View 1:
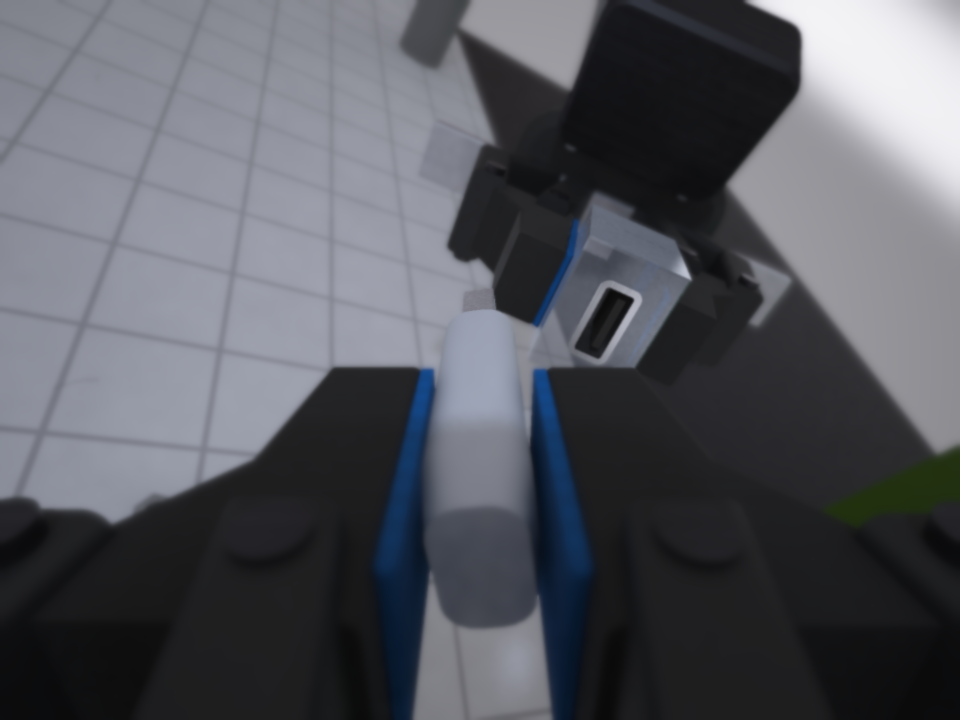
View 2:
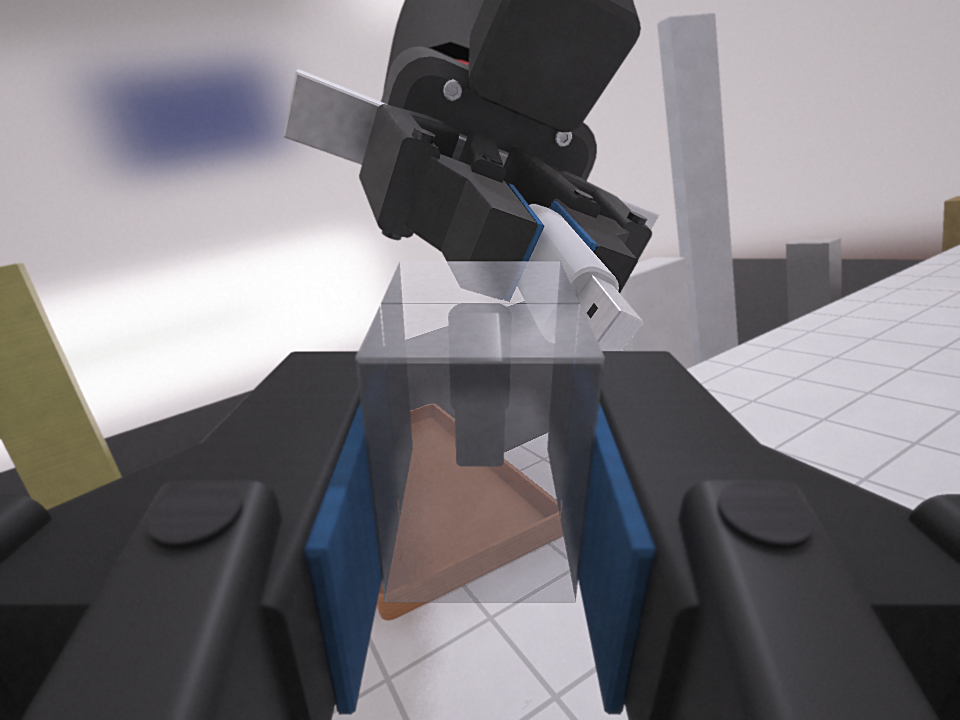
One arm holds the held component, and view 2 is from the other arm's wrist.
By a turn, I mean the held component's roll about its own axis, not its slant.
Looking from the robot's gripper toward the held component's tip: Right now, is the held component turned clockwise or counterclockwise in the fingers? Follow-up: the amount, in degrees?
counterclockwise, 8°

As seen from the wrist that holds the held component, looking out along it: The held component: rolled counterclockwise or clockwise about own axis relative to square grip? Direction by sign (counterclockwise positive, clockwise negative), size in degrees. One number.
+8
